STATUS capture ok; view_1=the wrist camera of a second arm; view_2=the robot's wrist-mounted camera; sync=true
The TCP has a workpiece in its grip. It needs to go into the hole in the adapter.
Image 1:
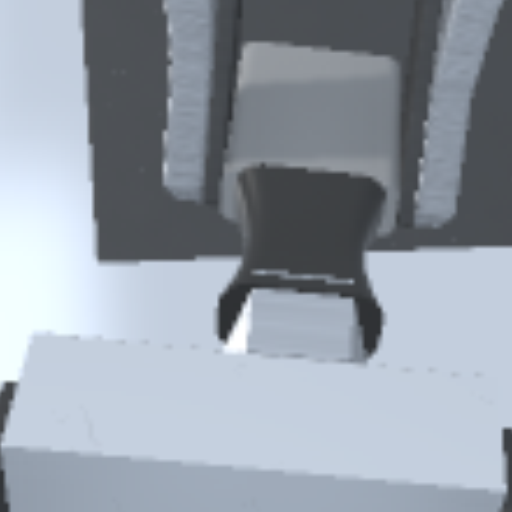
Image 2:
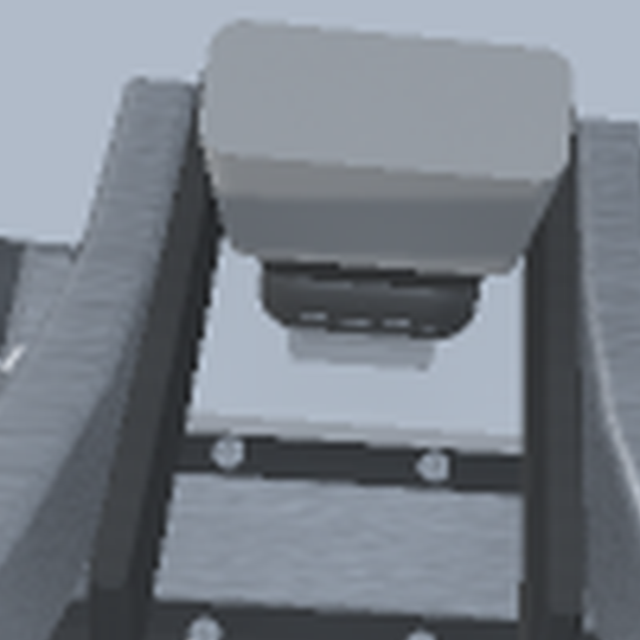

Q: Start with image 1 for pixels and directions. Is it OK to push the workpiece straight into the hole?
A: Yes. It's lined up and straight, so guide it straight in.
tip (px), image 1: (294, 386)
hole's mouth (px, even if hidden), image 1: (289, 421)
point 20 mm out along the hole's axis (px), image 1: (300, 296)
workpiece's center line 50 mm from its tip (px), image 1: (316, 122)
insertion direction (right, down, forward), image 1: [-0.02, 0.72, -0.70]
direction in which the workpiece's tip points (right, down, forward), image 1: [-0.02, 0.72, -0.69]
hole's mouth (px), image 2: (366, 300)
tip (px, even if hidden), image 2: (369, 290)
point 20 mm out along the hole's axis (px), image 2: (370, 256)
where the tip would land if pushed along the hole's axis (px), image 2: (368, 301)
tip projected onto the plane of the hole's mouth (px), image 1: (291, 421)
